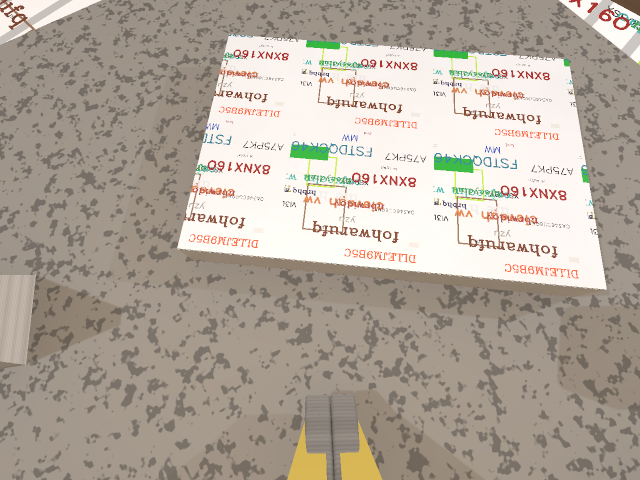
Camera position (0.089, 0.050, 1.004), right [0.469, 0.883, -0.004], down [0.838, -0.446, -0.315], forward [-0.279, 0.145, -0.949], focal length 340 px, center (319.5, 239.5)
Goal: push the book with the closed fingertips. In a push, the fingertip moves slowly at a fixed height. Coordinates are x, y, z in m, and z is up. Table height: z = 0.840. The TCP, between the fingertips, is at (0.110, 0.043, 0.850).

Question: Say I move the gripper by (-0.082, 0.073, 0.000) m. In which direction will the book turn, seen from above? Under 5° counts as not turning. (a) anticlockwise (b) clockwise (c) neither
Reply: c
